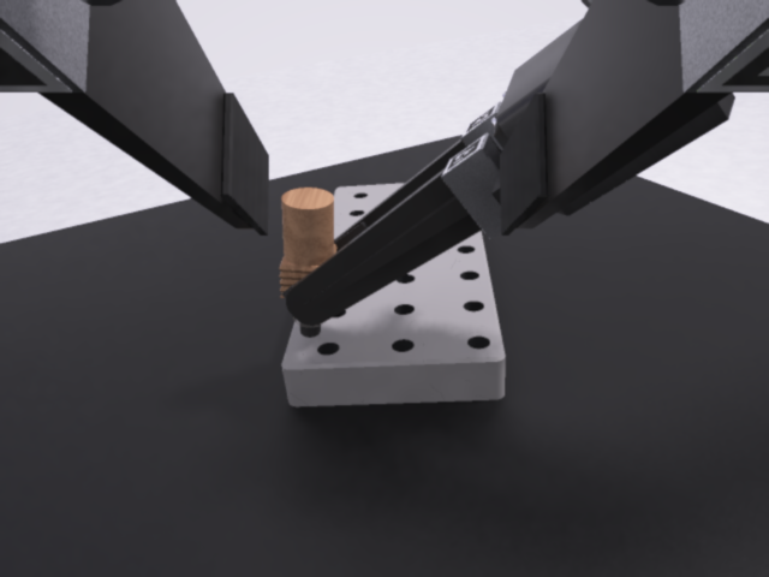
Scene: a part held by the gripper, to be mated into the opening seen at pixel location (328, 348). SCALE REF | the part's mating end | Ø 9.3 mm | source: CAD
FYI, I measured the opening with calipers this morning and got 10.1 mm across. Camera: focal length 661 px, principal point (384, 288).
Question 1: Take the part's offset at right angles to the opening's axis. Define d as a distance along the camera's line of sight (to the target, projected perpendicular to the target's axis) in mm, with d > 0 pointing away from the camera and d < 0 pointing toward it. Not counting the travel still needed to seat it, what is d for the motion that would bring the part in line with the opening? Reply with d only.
-9.0
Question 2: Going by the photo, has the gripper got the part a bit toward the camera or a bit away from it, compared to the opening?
A bit away from the camera, 9.0 mm.
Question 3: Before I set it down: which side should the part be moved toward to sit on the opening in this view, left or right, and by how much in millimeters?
Right, 6.8 millimeters
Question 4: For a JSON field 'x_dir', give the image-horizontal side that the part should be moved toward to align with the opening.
right
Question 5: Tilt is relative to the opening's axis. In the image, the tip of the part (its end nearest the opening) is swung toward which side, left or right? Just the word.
left
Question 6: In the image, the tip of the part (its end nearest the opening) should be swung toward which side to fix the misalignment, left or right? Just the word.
right
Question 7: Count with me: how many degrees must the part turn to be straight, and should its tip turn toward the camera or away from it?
4 degrees, toward the camera.
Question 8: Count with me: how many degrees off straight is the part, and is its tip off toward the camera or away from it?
4 degrees, away from the camera.
